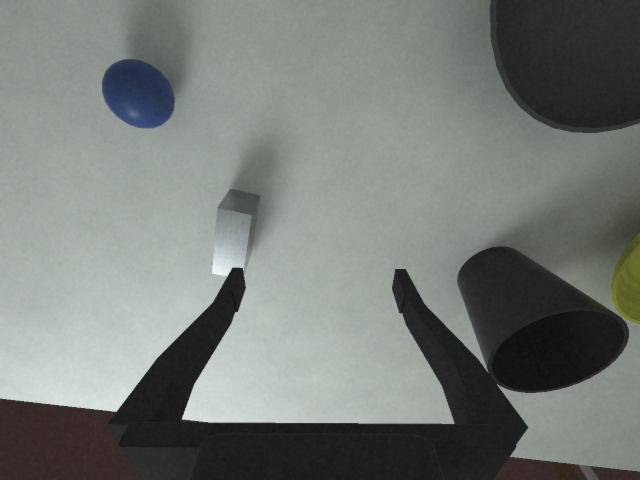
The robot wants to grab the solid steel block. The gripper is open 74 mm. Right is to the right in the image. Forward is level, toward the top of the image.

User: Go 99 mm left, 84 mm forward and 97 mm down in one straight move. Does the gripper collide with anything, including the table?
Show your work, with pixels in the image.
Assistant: Path of the gripper's tip: (318, 278) to (162, 76)
Height above the table: 111 mm to 15 mm
After 123 mm, a finger hits the ball at (126, 105).
Answer: Yes.
